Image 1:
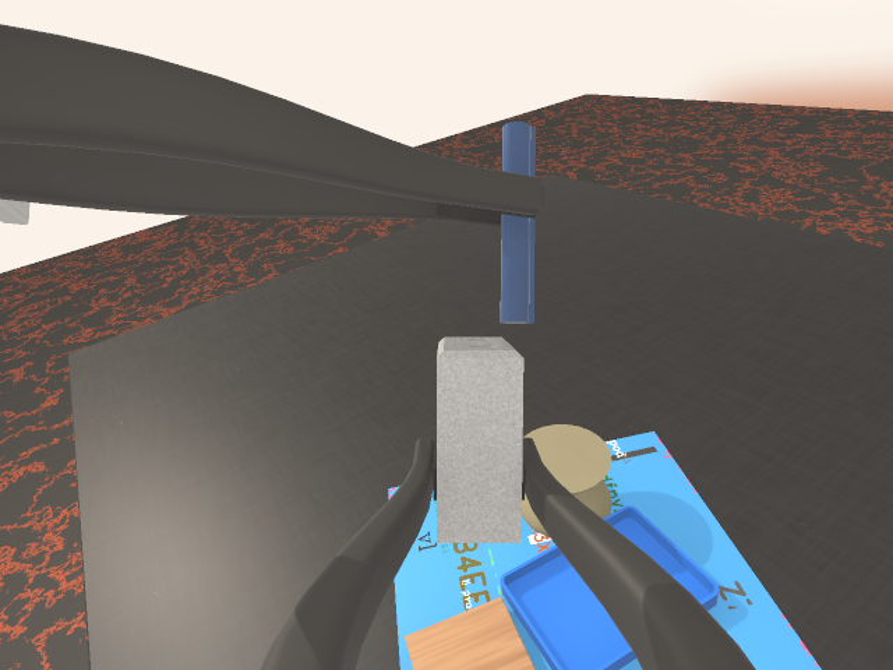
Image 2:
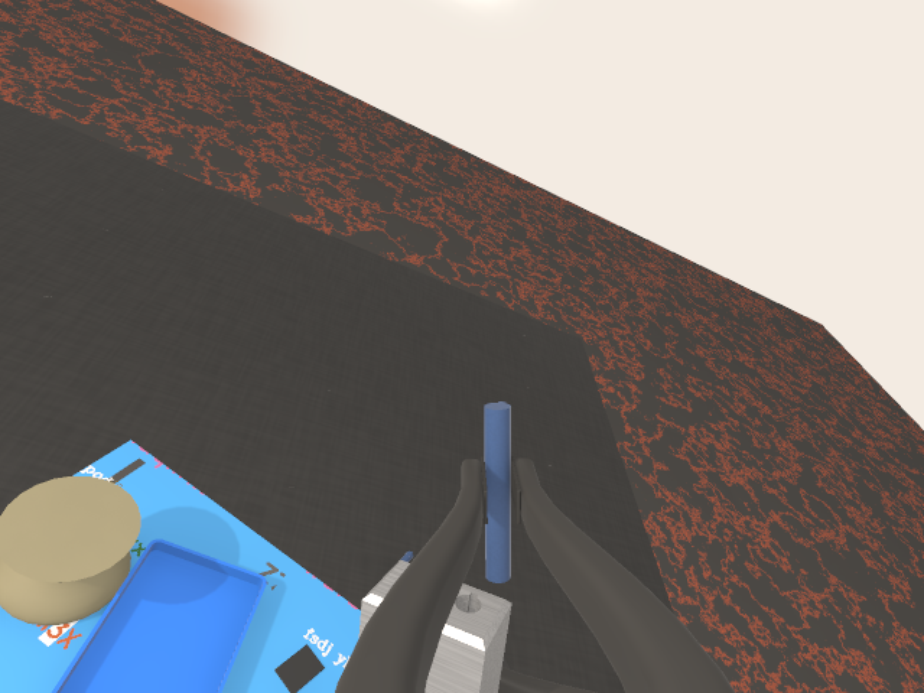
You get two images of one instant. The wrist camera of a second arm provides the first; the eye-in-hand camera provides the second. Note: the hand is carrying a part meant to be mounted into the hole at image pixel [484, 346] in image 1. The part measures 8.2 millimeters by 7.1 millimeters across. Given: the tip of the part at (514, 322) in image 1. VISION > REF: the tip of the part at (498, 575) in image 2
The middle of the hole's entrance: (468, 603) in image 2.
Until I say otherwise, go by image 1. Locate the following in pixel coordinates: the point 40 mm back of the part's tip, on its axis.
(516, 164)
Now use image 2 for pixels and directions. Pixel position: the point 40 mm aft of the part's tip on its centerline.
(497, 439)
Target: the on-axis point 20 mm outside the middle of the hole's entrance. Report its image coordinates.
(476, 539)
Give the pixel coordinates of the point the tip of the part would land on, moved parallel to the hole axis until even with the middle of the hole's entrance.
(495, 595)
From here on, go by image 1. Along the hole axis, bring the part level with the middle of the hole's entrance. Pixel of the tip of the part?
(514, 348)
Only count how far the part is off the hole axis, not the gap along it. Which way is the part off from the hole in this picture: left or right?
right
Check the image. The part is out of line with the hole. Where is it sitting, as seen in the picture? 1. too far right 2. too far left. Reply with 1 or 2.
1
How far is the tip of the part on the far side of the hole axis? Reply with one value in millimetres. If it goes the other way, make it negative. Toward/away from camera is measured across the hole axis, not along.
-5
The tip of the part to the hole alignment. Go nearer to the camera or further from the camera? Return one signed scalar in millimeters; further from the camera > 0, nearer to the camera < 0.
5
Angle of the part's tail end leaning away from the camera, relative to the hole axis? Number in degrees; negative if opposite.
8
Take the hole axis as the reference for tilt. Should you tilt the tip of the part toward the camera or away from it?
away
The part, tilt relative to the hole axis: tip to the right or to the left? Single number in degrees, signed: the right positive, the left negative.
0
